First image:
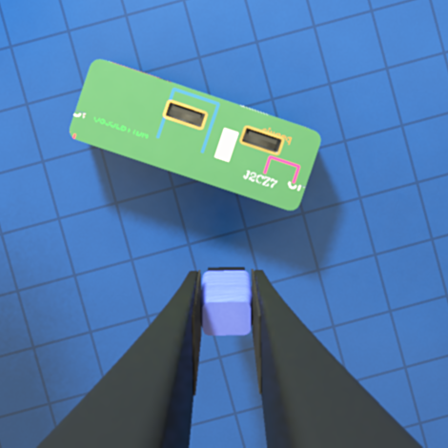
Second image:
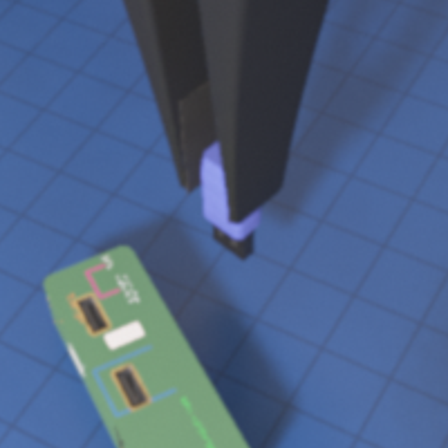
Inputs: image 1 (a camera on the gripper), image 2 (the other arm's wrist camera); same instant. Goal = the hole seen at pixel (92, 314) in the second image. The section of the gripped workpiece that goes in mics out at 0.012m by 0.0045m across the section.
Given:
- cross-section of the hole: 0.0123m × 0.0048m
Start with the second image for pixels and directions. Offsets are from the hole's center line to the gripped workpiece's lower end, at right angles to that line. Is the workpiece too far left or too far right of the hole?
right
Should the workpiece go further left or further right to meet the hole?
left
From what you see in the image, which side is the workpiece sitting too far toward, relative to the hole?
The right
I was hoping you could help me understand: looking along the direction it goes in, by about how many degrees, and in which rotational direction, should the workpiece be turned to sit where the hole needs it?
19° clockwise
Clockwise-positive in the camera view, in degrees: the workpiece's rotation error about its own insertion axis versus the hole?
-19°
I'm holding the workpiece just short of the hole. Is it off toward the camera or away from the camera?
It's off away from the camera.
